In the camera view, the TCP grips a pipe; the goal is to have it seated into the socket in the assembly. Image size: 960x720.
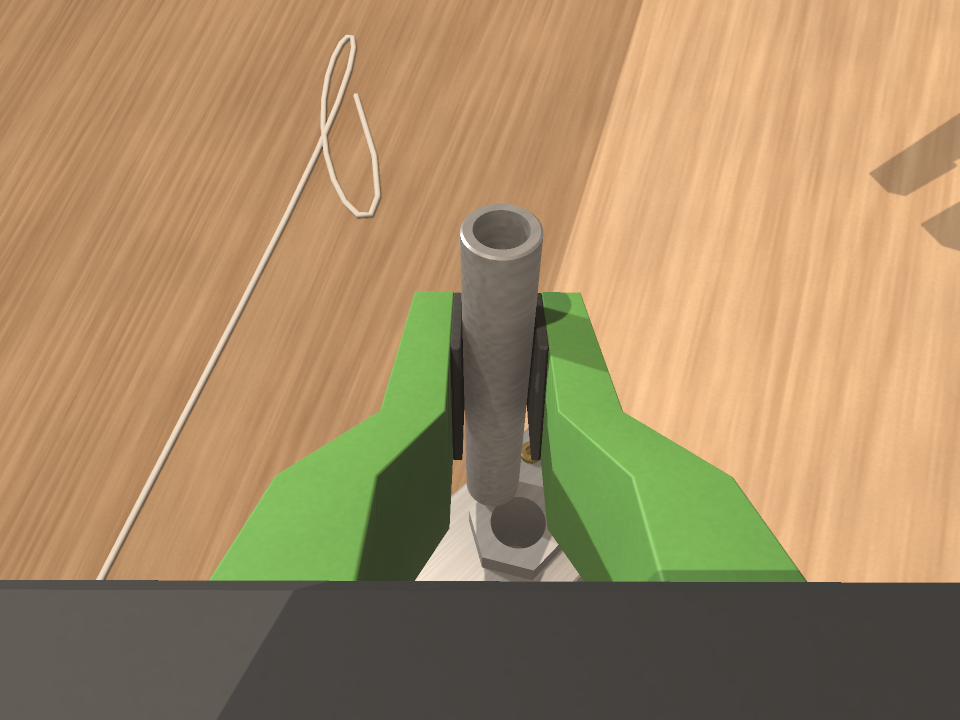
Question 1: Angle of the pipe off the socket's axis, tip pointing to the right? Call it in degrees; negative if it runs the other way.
0
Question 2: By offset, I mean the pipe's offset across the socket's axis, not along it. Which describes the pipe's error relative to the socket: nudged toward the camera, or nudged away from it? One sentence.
It's nudged away from the camera.
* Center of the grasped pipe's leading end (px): [492, 482]
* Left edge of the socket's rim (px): [490, 519]
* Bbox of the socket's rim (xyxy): [490, 497, 545, 548]
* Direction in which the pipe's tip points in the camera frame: [-0.01, 0.62, 0.78]
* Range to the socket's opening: 14.8 cm
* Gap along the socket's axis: 2.1 mm
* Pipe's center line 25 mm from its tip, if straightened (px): [494, 418]
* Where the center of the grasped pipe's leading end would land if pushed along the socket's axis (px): [492, 486]
